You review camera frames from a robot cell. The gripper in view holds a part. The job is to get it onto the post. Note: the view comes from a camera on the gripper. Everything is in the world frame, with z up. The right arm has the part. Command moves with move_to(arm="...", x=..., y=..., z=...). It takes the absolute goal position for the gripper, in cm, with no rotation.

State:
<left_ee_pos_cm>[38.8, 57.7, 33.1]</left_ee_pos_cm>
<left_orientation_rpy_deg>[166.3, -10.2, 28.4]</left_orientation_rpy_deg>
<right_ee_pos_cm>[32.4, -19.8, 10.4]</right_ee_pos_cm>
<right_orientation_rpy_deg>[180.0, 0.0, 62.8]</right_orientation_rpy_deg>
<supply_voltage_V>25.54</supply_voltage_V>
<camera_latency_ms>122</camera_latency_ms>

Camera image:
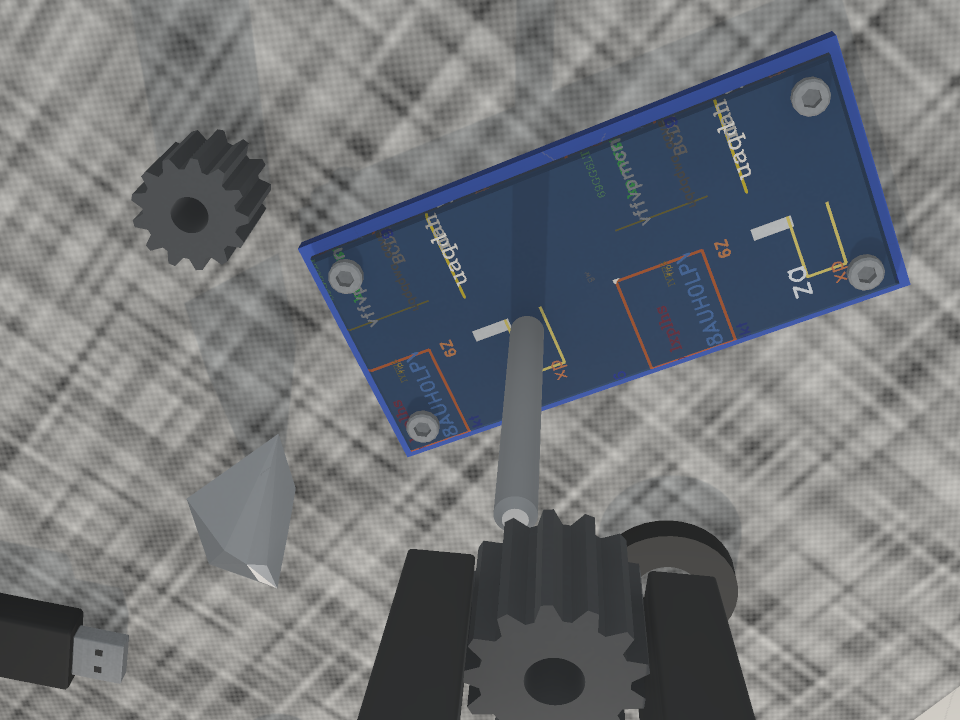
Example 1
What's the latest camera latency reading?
122 ms
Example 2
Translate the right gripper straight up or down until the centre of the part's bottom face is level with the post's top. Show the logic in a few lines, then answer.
Now at [32.4, -19.8, 10.4]
Move by [0.0, 0.0, -2.4]
x: 32.4 + 0.0 = 32.4
y: -19.8 + 0.0 = -19.8
z: 10.4 - 2.4 = 8.0
So: move_to(arm="right", x=32.4, y=-19.8, z=8.0)
